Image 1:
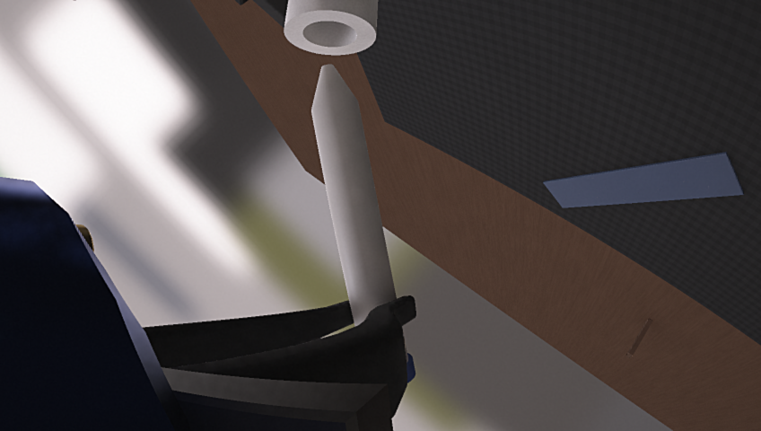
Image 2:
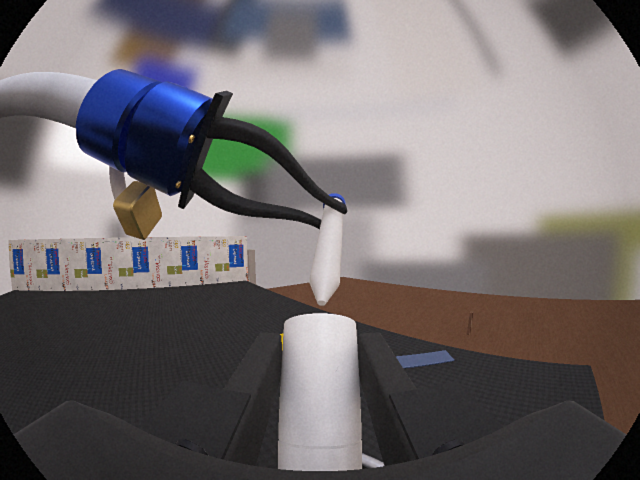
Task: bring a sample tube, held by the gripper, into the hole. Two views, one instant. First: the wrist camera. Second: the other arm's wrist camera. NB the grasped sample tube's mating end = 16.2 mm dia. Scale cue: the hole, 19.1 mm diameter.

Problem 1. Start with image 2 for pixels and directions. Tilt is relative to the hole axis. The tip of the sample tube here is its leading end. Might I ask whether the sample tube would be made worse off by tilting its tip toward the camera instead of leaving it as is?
Yes

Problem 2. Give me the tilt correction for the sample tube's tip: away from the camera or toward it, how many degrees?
Away from the camera, 15°

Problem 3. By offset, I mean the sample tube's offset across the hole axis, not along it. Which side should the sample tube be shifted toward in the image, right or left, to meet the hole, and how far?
Left, 1 mm

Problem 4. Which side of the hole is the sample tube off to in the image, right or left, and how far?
Right, 1 mm

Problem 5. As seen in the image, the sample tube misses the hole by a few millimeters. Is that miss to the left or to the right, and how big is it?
To the right, 1 mm

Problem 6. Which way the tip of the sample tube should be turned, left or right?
It should be turned to the right.
